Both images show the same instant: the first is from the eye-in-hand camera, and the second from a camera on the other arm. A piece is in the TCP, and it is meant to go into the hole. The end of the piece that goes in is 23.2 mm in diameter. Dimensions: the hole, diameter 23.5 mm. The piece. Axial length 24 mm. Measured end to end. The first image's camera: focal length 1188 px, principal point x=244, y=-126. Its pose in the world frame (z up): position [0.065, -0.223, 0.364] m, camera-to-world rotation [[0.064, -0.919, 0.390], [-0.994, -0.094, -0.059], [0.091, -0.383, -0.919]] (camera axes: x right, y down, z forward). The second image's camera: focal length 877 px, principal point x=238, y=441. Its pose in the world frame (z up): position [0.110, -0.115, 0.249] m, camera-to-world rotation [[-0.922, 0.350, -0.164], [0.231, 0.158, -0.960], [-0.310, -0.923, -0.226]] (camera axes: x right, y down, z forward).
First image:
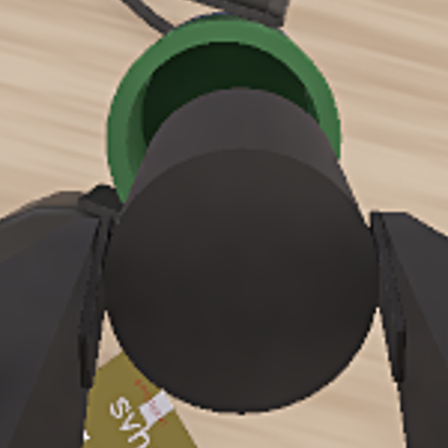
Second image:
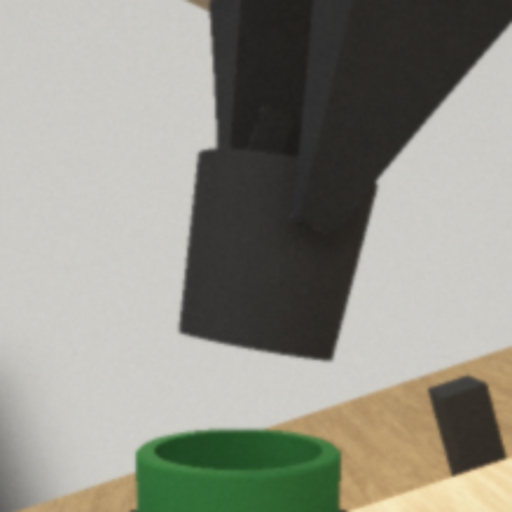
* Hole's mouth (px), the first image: x=223, y=139
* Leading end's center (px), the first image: x=240, y=185
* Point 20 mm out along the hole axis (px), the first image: x=222, y=165
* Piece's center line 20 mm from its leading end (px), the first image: x=241, y=264
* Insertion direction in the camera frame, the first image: [-0.01, 0.09, 1.00]
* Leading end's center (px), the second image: x=255, y=346
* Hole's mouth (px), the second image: x=238, y=448
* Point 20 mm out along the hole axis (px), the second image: x=238, y=303
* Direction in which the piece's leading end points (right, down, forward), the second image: [-0.18, 0.97, 0.16]
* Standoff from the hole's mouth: 14.0 mm
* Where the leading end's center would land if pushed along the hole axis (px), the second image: x=255, y=444
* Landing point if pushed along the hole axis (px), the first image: x=239, y=165
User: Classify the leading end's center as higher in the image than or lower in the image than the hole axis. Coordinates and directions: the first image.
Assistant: Lower
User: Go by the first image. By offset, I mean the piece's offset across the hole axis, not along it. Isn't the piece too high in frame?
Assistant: No
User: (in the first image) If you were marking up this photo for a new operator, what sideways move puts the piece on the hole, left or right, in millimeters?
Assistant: Left, 1.9 mm
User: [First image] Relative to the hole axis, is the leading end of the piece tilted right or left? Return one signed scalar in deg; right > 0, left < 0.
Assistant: 0
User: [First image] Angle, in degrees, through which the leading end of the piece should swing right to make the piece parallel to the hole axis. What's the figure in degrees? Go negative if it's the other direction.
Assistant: 0
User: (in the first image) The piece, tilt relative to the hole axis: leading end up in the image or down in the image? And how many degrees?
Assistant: Up, 11 degrees
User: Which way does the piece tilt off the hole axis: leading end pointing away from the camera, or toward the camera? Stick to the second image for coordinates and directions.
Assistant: Toward
